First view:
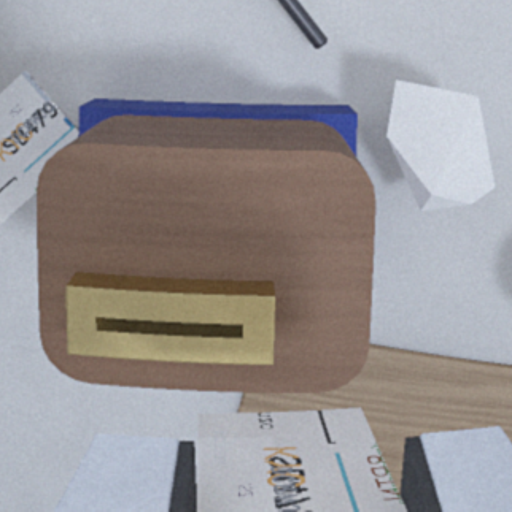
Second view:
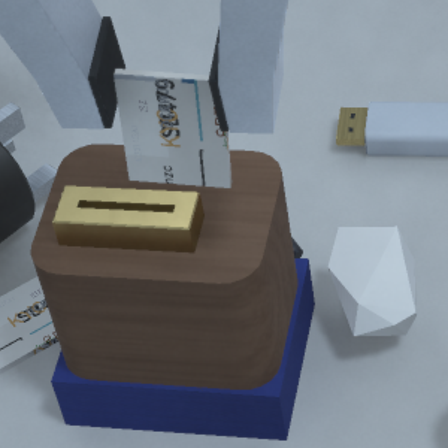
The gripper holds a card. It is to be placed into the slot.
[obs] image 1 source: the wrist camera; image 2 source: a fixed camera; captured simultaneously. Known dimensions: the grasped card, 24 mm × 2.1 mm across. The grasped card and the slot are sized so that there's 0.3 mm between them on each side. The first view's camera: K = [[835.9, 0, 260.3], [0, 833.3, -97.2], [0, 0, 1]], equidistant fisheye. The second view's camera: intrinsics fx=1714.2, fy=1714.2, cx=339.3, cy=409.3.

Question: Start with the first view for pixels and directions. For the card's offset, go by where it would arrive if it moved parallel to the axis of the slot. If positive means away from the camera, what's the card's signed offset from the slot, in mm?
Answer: +6.1 mm
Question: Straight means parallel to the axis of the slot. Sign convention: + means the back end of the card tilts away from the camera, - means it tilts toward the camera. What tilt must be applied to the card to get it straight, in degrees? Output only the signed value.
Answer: +2
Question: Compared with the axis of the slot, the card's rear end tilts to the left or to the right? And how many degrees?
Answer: right, 3°
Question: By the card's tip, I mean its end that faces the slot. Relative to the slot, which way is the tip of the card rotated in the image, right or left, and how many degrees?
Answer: Left, 3 degrees
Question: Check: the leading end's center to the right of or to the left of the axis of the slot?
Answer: right
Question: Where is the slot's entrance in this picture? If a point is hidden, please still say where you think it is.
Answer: [168, 328]
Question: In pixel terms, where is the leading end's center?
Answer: [280, 417]
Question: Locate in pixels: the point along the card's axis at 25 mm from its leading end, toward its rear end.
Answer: [297, 501]
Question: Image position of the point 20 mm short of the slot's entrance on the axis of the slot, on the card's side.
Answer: [154, 377]
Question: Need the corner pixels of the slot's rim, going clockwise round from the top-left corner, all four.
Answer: [95, 316], [243, 324], [243, 338], [95, 330]
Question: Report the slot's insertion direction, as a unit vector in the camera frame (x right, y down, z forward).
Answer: [0.00, 0.13, 0.99]
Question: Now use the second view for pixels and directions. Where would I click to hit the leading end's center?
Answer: [180, 181]
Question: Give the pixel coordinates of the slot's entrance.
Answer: [125, 206]
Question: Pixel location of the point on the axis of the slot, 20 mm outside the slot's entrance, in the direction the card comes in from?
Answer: [111, 146]
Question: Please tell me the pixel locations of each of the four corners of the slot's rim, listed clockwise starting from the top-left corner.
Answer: [79, 200], [175, 205], [173, 212], [76, 207]
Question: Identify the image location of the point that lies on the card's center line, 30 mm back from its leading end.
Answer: [168, 82]
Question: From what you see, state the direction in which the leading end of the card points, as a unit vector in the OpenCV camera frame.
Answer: [0.01, 0.63, 0.78]
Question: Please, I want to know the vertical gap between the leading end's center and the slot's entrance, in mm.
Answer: 17.1 mm
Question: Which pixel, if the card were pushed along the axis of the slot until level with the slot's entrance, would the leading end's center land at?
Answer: [191, 232]
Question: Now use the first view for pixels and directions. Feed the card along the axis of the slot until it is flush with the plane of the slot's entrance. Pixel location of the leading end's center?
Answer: [277, 372]
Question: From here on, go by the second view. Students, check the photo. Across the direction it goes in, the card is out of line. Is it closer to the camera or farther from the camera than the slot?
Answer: Closer
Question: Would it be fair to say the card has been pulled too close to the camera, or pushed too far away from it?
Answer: pulled
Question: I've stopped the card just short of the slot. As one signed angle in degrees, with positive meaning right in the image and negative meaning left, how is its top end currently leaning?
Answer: 4°
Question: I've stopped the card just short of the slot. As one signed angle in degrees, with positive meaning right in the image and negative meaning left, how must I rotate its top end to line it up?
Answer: -4°
